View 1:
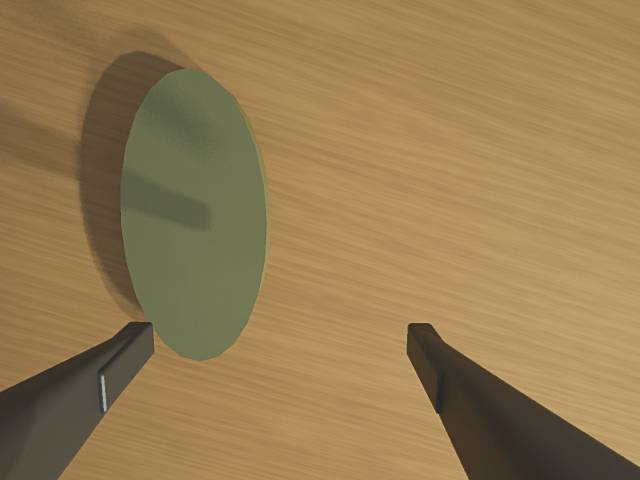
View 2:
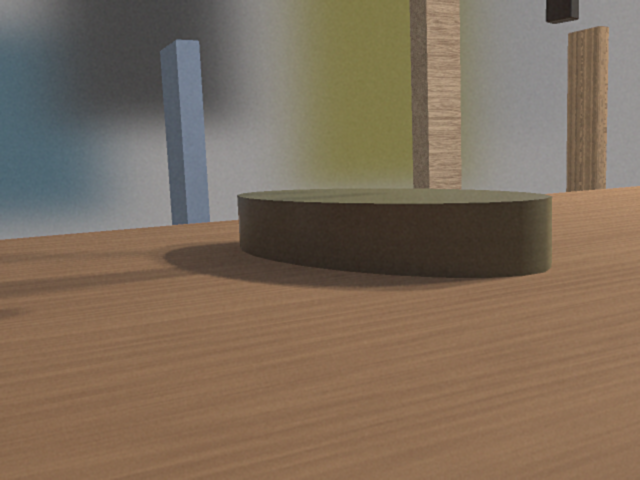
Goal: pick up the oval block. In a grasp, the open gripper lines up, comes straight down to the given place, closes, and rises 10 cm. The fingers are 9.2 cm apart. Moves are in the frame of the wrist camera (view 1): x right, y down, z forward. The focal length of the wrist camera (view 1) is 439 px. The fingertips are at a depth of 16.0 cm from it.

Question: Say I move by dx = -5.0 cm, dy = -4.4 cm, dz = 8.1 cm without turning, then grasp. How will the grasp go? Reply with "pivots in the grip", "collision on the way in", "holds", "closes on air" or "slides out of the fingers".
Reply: holds

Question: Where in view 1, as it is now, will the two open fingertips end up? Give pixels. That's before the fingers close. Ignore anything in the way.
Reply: [118, 223] and [286, 225]

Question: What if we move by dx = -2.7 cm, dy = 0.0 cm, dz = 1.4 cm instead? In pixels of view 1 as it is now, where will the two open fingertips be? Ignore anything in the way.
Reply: [98, 329] and [331, 330]

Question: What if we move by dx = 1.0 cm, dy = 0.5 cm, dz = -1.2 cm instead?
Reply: [169, 360] and [443, 360]
